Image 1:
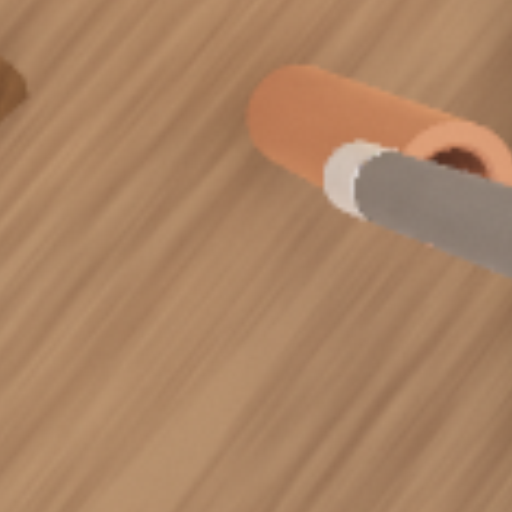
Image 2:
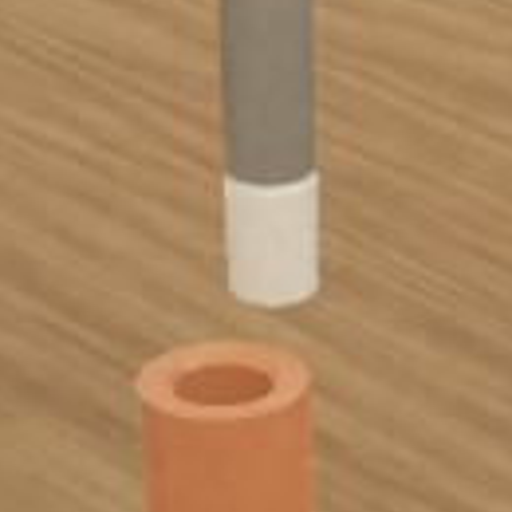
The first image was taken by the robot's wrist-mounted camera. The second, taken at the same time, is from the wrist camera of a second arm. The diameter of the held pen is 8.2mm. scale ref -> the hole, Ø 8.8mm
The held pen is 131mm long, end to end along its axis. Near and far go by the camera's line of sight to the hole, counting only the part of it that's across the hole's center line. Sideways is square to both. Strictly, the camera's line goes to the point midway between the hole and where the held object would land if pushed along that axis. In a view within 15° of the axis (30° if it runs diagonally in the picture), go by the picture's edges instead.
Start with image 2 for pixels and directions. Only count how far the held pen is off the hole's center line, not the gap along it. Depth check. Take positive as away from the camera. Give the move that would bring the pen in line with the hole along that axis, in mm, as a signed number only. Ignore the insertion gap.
-11.8

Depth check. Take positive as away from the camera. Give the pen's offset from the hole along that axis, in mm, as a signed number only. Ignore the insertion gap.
+11.8

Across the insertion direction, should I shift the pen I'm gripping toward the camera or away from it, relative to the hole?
I should shift it toward the camera.

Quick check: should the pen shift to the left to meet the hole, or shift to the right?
It should shift to the left.

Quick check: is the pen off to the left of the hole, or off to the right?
It's off to the right.

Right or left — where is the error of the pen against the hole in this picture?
Right

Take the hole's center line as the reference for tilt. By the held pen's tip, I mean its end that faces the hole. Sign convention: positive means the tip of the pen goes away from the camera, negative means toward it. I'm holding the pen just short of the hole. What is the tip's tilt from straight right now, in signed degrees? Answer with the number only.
2.5

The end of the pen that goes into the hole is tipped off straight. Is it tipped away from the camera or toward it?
away
